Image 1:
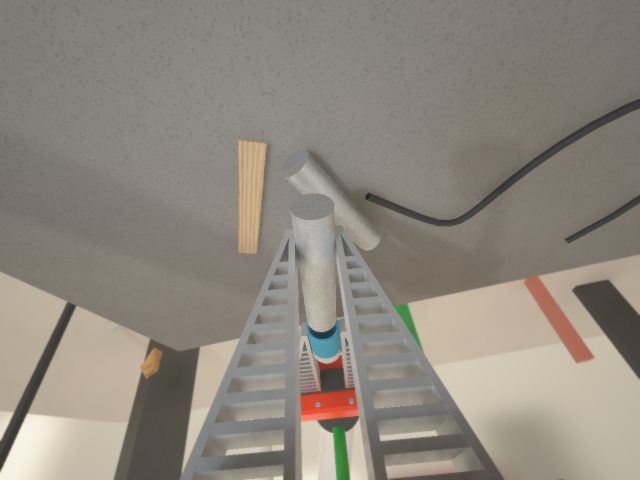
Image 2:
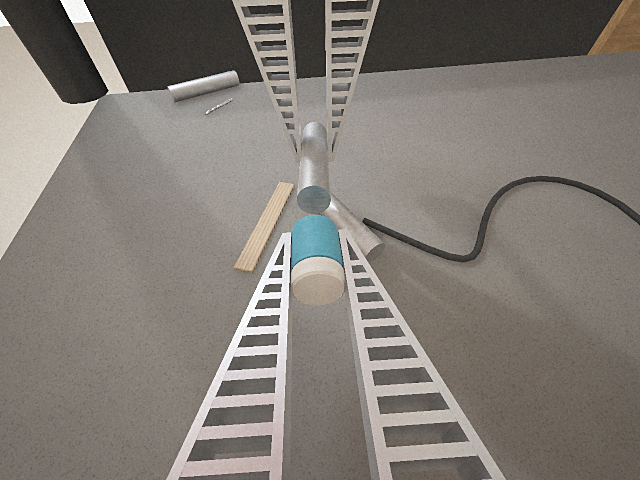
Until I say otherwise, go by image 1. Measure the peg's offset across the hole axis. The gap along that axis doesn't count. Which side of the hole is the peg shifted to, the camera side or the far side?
The camera side, 6.6 mm.
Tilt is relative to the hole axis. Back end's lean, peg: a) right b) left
a
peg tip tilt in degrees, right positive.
-2.7
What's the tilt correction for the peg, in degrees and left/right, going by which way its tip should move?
2.7° right
